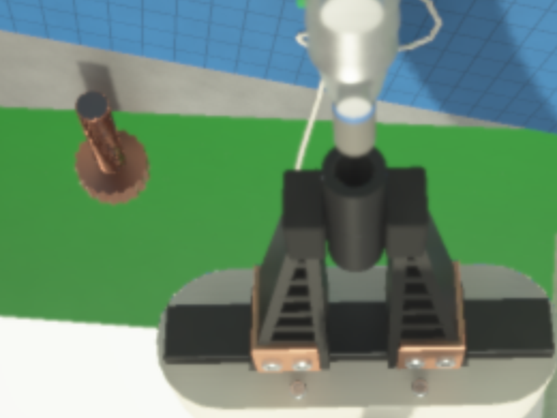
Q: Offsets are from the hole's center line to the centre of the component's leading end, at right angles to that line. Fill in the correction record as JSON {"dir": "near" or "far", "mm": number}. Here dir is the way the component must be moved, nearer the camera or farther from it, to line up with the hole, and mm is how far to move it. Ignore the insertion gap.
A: {"dir": "far", "mm": 7.4}

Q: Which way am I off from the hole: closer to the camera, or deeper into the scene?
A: Closer to the camera.
